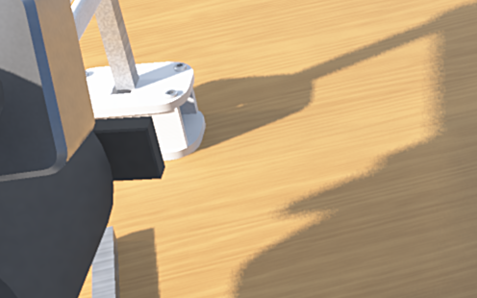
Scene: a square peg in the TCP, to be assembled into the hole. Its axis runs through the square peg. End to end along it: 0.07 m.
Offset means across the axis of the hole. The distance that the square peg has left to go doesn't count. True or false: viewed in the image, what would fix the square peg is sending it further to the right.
False
